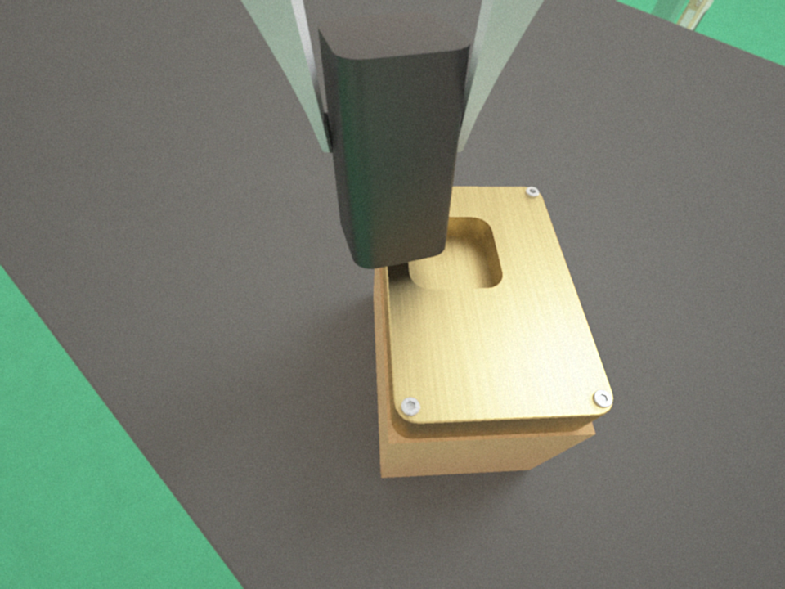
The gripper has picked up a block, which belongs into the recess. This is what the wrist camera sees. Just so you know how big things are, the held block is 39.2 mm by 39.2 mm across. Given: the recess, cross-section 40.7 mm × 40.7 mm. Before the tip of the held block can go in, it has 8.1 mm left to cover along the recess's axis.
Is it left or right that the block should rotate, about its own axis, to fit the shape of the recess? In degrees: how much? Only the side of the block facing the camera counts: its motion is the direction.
Left, 13.1°
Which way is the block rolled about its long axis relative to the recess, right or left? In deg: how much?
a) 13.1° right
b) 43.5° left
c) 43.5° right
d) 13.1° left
a
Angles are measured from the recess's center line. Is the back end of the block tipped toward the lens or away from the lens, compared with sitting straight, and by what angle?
Away from the lens, 9.1°
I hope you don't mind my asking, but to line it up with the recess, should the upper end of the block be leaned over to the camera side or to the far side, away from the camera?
Camera side
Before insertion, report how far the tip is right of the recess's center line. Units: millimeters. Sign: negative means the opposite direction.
-27.8
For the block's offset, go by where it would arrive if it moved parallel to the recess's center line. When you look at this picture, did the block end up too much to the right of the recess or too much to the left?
left
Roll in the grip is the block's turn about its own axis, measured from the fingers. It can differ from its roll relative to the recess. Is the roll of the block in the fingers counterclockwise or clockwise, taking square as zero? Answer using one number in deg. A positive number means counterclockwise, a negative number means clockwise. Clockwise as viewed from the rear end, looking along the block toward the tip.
+16.7
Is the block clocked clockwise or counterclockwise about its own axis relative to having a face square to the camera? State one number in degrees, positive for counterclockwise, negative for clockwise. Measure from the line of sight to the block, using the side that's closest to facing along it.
+16.5
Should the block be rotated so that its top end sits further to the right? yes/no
yes
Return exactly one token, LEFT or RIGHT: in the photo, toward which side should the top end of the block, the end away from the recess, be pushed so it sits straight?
RIGHT
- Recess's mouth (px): [452, 250]
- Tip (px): [391, 232]
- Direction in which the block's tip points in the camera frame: [0.00, 0.68, 0.74]
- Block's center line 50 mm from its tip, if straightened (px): [400, 130]
